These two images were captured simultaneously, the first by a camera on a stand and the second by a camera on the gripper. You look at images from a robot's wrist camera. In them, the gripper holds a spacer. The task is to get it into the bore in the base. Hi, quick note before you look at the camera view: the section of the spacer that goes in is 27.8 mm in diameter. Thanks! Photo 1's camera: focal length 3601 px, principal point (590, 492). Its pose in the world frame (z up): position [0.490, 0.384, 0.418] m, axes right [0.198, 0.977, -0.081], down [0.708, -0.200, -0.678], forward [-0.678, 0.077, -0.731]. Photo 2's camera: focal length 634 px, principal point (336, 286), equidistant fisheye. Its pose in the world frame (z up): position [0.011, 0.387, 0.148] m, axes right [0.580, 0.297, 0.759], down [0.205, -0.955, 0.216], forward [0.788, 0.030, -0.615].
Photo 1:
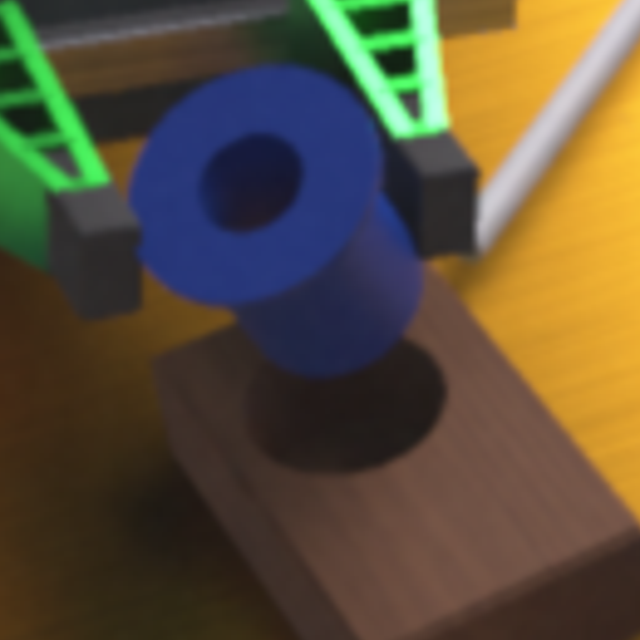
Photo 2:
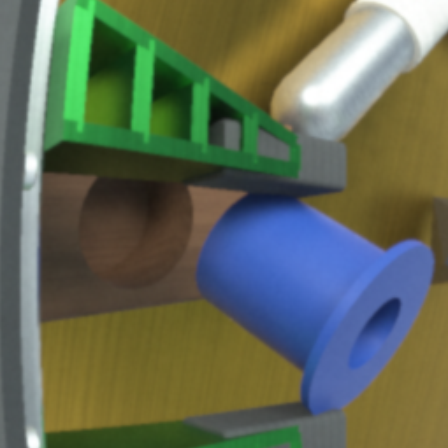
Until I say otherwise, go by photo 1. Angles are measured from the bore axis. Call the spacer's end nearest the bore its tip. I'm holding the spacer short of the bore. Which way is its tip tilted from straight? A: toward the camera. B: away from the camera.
B

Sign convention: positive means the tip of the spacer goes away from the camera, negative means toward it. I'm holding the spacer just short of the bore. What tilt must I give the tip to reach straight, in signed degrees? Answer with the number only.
-15

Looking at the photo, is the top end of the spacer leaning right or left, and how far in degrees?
Left, 15°

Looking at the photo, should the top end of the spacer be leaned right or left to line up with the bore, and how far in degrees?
Right, 15°

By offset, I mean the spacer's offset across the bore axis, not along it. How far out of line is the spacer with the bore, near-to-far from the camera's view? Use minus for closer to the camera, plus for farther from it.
-7.3 mm

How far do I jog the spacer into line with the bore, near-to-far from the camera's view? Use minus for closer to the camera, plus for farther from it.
+7.3 mm

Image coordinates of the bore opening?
(344, 400)

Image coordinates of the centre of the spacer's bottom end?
(335, 291)

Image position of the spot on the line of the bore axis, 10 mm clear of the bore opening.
(336, 354)

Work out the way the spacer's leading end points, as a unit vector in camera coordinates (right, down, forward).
[0.29, 0.40, 0.87]

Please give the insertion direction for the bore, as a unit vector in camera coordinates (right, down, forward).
[0.08, 0.68, 0.73]

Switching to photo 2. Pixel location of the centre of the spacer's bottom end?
(246, 246)

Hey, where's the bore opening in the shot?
(139, 222)

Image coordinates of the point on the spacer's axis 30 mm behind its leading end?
(359, 323)

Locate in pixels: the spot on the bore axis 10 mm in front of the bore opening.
(162, 229)

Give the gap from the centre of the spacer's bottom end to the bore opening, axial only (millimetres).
29.9 mm

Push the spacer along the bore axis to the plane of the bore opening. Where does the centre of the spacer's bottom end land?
(164, 225)

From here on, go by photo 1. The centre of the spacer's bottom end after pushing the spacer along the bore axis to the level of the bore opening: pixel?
(360, 431)
